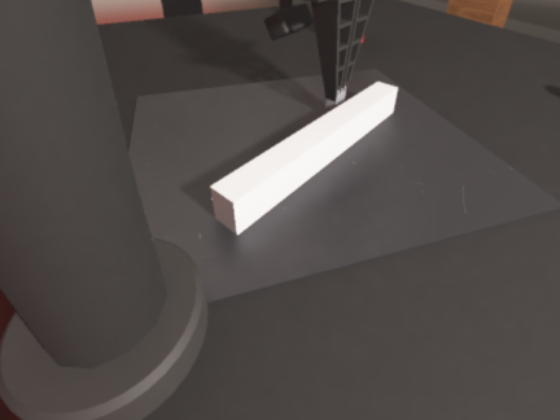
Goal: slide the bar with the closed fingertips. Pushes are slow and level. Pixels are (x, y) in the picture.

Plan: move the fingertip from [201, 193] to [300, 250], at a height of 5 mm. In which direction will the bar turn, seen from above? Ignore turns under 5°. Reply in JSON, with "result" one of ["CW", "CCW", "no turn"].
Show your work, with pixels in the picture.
In the picture, it goes mostly right.
The center of mass is at [324, 140]. Projected to the push's height, it's at [323, 149].
The push's line passes below the center of mass.
Pushing right, below the center of mass, turns it counterclockwise.
Answer: {"result": "CCW"}
